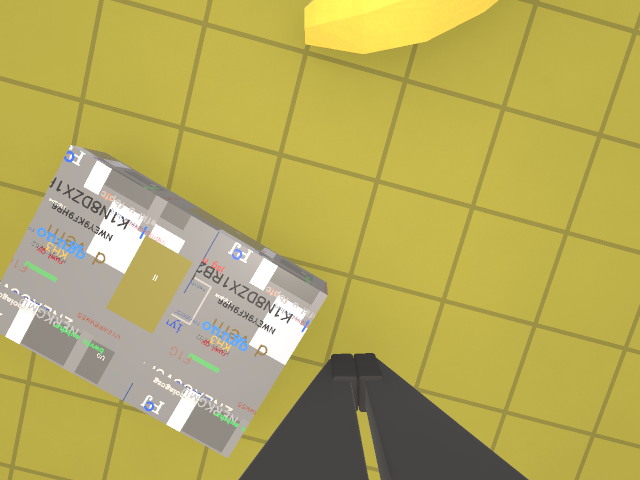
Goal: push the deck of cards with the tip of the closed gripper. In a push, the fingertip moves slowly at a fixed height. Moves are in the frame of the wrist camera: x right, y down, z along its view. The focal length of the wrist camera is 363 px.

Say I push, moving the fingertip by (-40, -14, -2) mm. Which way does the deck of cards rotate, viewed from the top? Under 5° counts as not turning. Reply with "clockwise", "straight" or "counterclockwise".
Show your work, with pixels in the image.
The push goes from (353, 368) to (234, 327).
In the image, it goes mostly left.
The center of mass is at (165, 301).
The push's line passes through the center of mass.
Pushing left, through the center of mass, slides it with almost no turn.
Answer: straight

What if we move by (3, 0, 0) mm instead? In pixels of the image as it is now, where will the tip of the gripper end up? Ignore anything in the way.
(363, 368)
